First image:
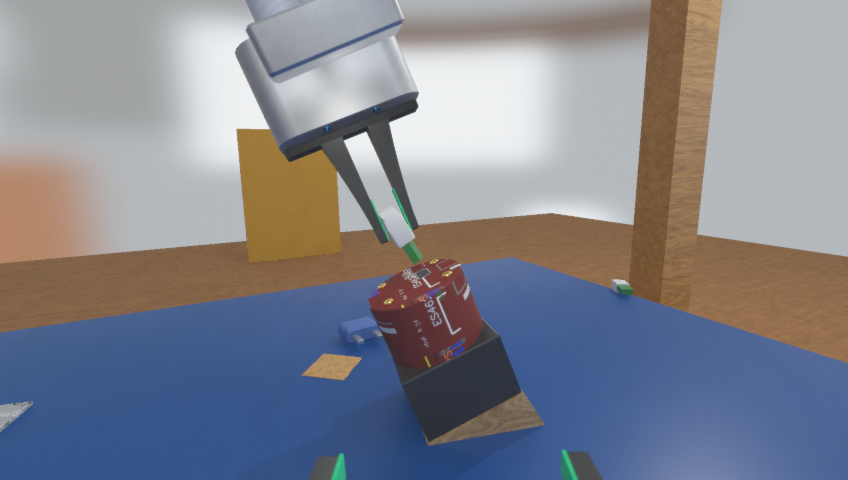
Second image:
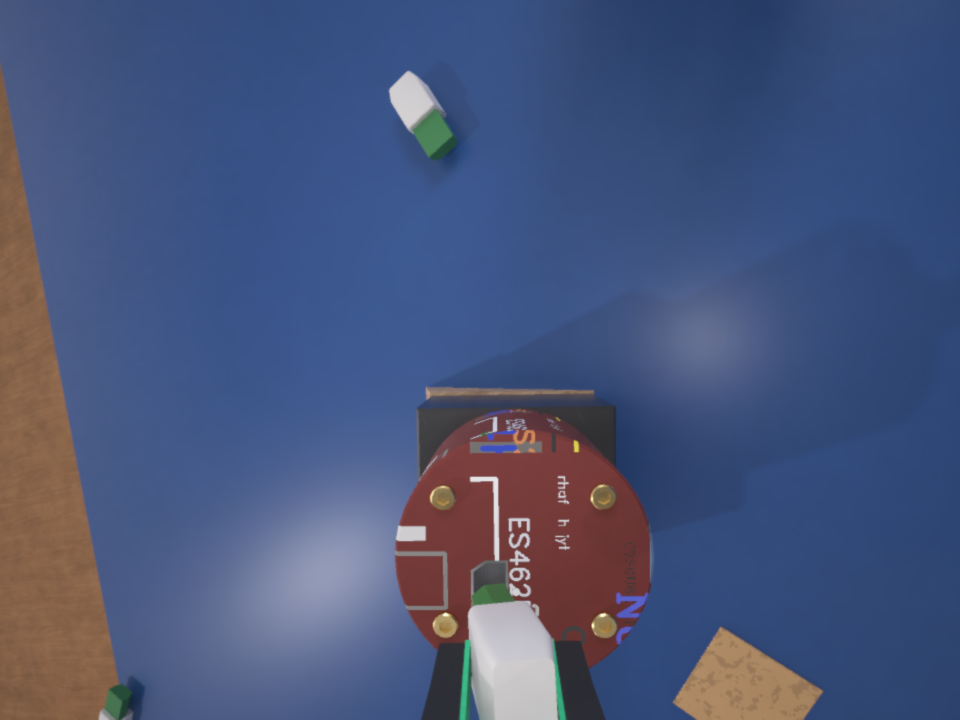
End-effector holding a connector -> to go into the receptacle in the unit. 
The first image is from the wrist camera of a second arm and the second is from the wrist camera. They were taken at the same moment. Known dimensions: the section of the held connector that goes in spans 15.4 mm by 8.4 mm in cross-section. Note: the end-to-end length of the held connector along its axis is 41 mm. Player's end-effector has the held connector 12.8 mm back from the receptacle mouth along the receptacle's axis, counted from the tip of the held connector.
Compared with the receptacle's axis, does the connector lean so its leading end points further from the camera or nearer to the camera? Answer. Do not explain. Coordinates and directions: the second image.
Further
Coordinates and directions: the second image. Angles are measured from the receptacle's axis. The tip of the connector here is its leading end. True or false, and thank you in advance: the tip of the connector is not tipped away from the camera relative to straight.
False
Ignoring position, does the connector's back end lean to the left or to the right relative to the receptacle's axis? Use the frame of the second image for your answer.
Right
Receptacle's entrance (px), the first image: [422, 273]
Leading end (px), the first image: [416, 257]
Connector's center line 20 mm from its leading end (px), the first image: [402, 236]
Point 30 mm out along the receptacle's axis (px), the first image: [407, 236]
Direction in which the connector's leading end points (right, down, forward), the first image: [0.47, 0.78, 0.41]
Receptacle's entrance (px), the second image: [489, 591]
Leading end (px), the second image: [489, 616]
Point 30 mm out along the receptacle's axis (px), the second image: [488, 657]
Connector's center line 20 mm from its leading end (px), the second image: [503, 650]
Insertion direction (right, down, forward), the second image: [0.03, -0.03, 1.00]
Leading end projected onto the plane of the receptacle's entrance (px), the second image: [489, 592]
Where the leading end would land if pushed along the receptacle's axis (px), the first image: [422, 273]
